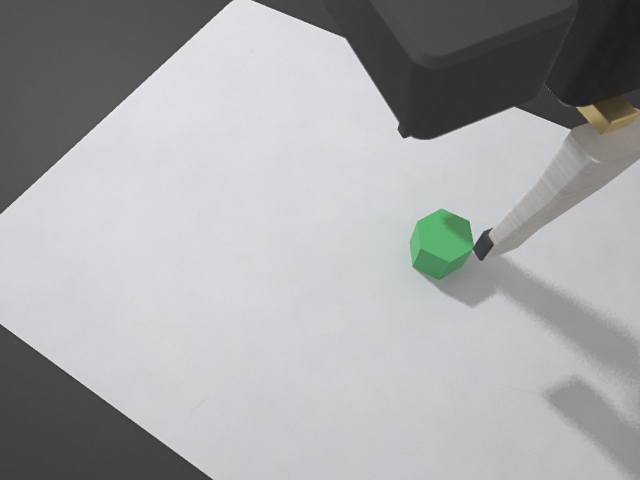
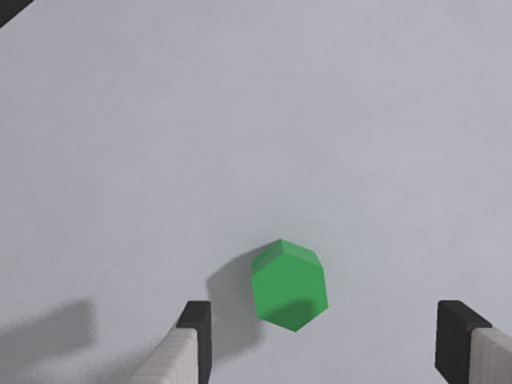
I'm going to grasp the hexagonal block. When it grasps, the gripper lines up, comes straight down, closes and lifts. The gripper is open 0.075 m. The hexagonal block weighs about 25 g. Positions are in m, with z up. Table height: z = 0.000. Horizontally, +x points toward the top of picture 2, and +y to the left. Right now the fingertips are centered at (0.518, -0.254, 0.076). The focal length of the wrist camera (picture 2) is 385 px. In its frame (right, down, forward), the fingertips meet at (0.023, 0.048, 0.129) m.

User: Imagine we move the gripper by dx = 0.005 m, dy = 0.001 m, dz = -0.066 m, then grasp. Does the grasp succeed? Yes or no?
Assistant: Yes

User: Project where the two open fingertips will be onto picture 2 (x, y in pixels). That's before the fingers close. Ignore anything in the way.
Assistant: (225, 262) and (373, 262)

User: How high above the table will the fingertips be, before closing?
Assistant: 0.010 m

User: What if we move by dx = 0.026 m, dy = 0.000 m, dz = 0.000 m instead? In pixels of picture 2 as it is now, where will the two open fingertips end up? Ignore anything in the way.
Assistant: (210, 258) and (439, 258)

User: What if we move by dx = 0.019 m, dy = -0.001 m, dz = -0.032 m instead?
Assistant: (222, 254) and (403, 253)

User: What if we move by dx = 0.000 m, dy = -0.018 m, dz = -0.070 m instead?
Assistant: (262, 270) and (407, 270)

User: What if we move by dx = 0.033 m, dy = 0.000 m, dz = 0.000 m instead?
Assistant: (210, 238) and (440, 238)
